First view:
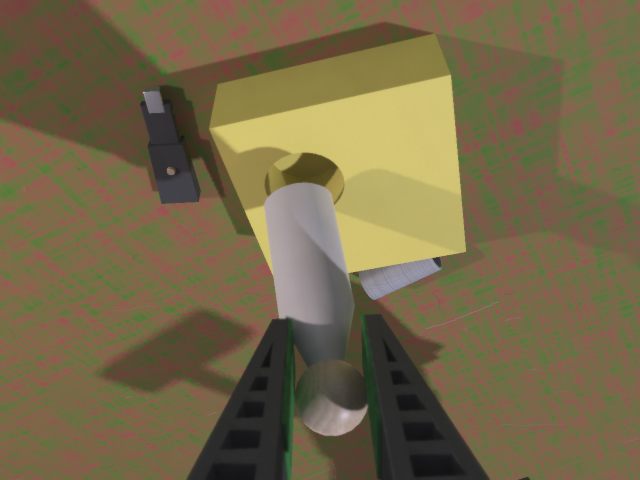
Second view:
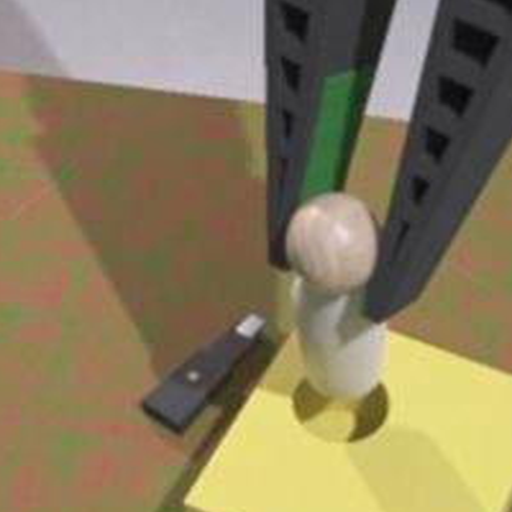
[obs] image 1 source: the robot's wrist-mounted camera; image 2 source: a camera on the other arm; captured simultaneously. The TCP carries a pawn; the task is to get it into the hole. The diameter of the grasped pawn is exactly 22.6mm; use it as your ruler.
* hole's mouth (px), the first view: [304, 185]
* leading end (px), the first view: [298, 202]
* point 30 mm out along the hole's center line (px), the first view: [305, 245]
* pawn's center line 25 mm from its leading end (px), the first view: [309, 269]
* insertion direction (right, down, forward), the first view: [-0.03, -0.70, 0.72]
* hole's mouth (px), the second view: [341, 402]
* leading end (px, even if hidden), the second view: [344, 361]
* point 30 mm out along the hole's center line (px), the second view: [344, 331]
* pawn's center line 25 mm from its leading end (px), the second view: [341, 322]
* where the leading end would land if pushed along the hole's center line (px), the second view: [342, 391]
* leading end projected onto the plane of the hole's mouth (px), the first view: [298, 177]

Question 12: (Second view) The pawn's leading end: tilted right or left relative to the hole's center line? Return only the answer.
right

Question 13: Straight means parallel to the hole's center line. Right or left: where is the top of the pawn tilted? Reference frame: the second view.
left

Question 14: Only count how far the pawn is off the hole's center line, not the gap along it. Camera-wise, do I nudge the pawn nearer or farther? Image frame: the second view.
nearer

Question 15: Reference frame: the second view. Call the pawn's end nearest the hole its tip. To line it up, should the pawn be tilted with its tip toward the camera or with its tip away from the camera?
Tilt it 18° with its tip toward the camera.

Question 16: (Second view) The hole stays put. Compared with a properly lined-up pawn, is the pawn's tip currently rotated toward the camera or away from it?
The tip is rotated 18° away from the camera.
